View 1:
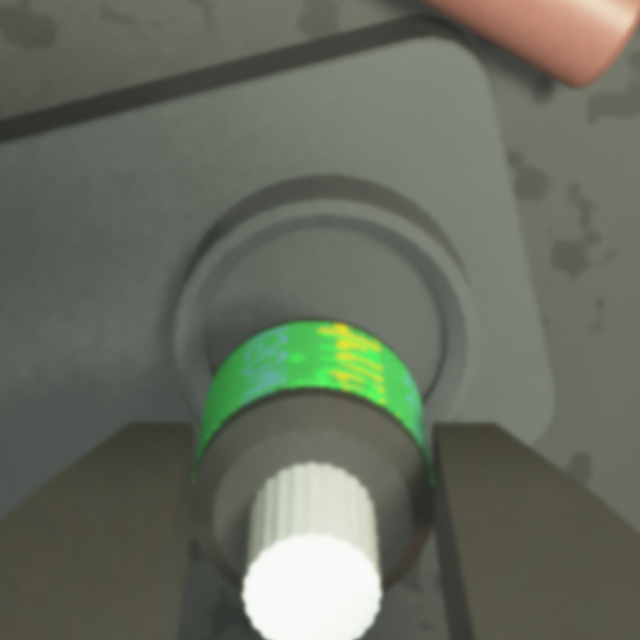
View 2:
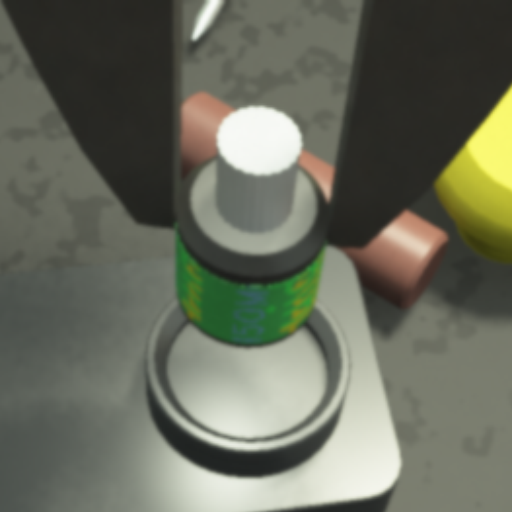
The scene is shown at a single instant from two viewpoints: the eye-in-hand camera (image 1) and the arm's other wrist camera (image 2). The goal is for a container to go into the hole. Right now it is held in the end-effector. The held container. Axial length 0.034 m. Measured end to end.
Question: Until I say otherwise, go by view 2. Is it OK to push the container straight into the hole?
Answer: Yes. It's lined up and straight, so slide it straight in.
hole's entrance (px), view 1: [326, 350]
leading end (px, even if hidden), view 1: [313, 410]
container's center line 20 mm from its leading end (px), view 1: [312, 508]
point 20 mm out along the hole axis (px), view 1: [328, 430]
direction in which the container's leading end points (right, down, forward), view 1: [0.00, -0.40, 0.92]
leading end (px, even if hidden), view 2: [246, 294]
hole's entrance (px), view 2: [249, 358]
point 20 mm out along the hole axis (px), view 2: [256, 287]
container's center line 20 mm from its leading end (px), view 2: [253, 210]
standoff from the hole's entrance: 16.9 mm
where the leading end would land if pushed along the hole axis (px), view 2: [240, 354]
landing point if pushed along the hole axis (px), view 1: [313, 344]
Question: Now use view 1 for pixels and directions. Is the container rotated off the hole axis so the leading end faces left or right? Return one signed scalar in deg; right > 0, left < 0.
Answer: 0
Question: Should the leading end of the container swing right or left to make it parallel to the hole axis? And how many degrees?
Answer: 0°
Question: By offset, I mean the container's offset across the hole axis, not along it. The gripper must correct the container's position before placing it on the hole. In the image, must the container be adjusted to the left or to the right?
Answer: To the right
